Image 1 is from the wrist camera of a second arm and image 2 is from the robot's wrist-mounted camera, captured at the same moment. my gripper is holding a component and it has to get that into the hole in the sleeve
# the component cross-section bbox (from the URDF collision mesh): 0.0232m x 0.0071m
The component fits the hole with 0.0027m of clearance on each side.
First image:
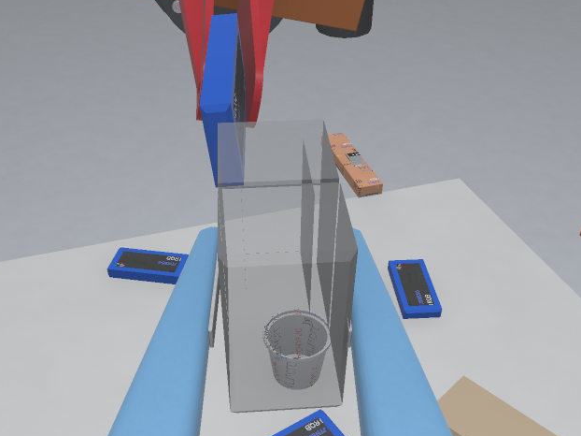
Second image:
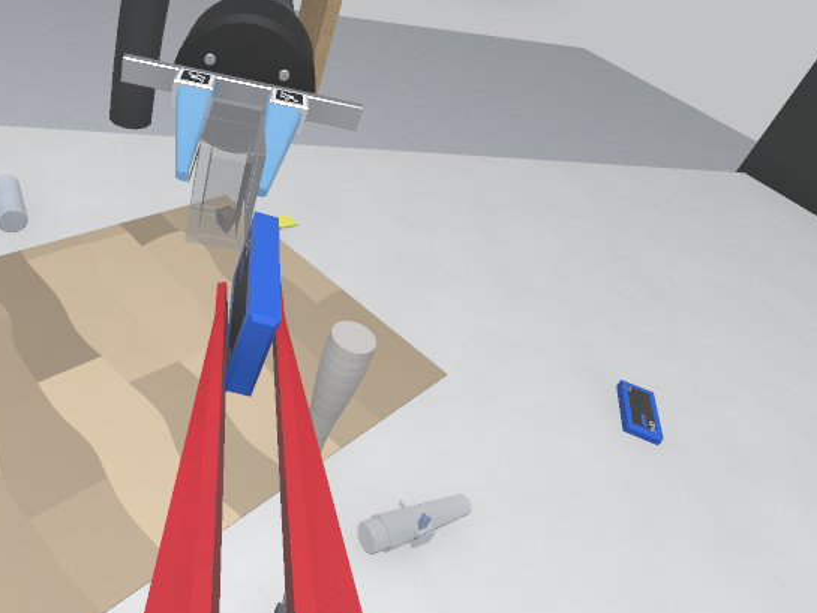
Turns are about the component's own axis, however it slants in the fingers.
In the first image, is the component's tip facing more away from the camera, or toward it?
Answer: toward

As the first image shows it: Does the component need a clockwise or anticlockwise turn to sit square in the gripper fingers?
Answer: clockwise

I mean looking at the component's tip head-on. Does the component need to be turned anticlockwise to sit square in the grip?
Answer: no

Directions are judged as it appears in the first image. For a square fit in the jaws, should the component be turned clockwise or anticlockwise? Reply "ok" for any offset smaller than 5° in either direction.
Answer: clockwise

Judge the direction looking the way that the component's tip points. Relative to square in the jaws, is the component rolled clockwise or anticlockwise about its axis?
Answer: clockwise
